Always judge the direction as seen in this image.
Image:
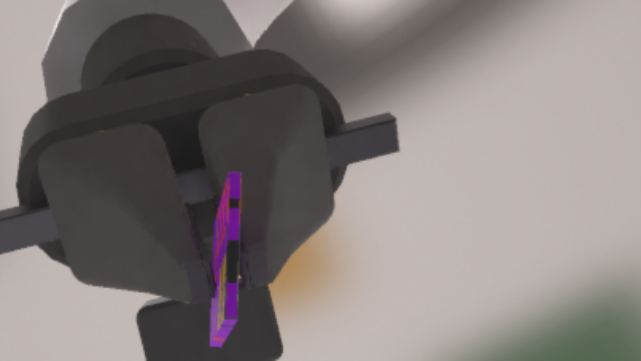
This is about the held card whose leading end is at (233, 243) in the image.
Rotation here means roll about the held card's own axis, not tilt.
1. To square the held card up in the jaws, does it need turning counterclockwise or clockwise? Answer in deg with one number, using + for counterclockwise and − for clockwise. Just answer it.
17
